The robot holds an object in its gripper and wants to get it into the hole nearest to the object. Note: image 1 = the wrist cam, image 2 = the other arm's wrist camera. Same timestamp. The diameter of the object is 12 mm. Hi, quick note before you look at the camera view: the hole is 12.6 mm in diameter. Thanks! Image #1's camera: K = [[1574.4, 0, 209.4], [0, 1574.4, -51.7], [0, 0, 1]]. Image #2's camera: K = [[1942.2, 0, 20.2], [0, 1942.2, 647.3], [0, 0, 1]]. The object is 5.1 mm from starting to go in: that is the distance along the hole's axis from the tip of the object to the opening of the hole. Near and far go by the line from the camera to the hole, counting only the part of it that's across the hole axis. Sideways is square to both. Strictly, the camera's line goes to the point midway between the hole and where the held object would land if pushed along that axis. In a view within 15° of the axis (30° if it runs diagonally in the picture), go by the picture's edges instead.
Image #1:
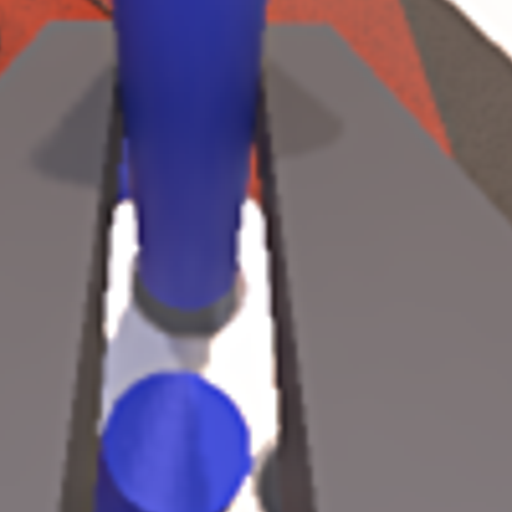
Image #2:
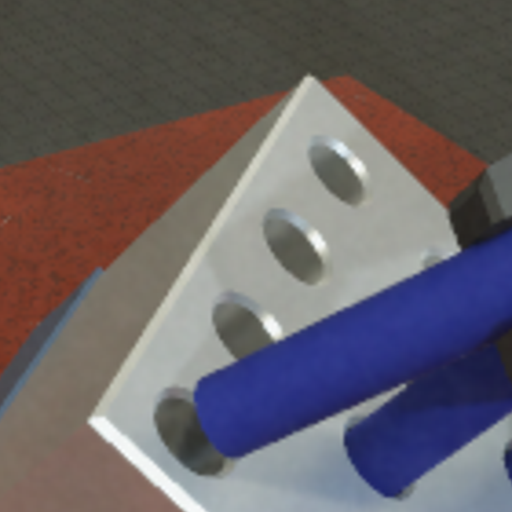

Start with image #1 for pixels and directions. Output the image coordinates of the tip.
[188, 257]

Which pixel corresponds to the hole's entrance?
[187, 281]

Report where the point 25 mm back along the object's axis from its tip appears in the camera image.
[188, 180]

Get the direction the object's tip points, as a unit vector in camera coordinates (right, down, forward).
[-0.01, 0.47, 0.88]

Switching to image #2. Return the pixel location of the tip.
[220, 418]

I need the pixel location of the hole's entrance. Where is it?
[195, 432]

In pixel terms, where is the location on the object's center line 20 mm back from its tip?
[348, 358]

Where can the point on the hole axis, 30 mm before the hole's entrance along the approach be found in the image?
[347, 306]

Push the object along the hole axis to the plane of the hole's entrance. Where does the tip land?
[196, 437]

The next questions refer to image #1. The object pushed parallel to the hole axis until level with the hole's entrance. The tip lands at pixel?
[180, 277]

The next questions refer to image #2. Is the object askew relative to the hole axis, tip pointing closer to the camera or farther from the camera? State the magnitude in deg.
7° closer

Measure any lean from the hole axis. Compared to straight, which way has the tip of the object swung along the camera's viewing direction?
Toward the camera

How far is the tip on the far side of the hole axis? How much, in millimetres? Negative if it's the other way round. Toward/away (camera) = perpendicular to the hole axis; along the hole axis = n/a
-0.6
